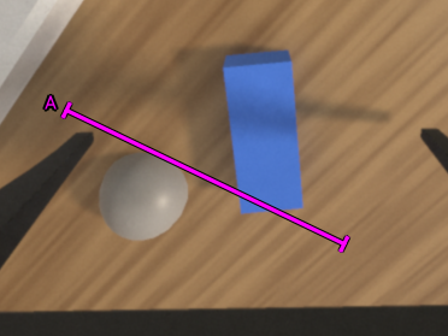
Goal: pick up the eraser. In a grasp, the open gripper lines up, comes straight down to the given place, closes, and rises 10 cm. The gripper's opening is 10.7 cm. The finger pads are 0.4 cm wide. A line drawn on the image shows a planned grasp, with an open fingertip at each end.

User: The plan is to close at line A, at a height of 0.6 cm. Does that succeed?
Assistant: No.
